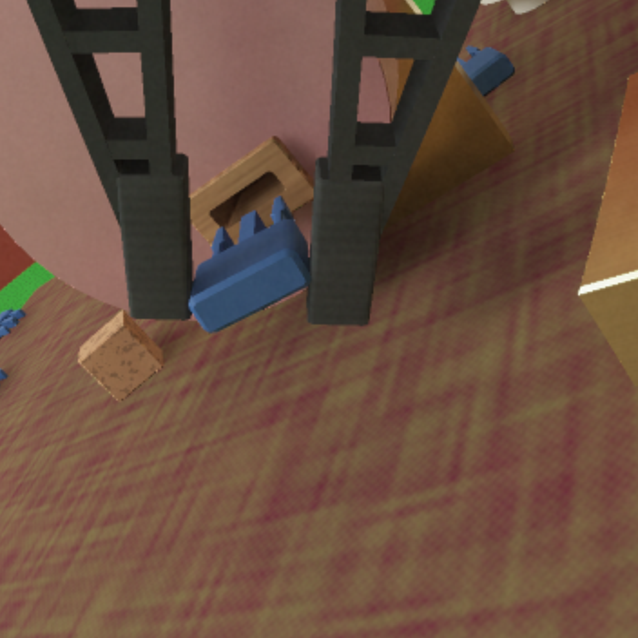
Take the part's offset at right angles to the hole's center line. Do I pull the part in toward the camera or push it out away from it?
Pull it in toward the camera, 1.8 mm.
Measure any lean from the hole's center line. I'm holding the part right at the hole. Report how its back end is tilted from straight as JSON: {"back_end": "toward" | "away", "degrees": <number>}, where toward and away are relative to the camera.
{"back_end": "toward", "degrees": 10.9}
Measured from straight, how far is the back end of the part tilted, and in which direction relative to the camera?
10.9°, toward the camera
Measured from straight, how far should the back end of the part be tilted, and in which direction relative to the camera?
10.9°, away from the camera
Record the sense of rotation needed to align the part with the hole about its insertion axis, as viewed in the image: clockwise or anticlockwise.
anticlockwise
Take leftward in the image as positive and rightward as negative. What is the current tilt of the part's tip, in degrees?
5.9°
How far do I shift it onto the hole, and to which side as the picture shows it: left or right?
3.1 mm to the left
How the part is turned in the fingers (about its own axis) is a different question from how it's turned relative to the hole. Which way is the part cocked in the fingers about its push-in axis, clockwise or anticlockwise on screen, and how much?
anticlockwise, 31.3°
